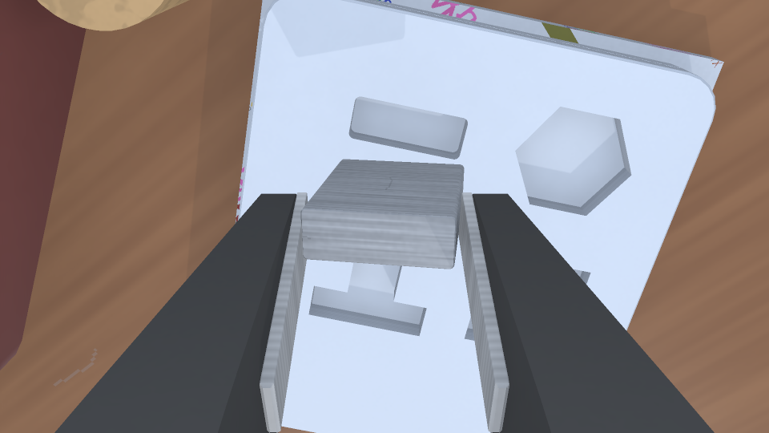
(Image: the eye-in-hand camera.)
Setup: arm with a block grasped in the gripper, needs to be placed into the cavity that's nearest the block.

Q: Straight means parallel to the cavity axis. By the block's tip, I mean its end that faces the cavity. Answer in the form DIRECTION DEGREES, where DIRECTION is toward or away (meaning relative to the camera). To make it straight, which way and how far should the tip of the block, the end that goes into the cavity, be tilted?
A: toward 2

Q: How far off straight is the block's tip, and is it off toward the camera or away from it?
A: 2°, away from the camera

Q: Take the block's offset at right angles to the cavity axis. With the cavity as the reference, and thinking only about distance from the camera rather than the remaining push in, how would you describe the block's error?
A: Further from the camera than the target

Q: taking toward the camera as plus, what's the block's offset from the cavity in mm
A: -4.5 mm

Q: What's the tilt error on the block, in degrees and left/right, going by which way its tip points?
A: 7° right

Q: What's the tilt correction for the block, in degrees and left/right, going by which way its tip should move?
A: 7° left

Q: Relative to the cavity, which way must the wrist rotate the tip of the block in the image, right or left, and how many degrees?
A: Left, 7 degrees

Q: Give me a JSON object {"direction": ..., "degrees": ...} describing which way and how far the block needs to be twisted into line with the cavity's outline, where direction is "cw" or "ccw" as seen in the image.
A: {"direction": "cw", "degrees": 11}

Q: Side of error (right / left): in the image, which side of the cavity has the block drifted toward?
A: Left

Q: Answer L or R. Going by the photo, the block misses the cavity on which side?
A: L
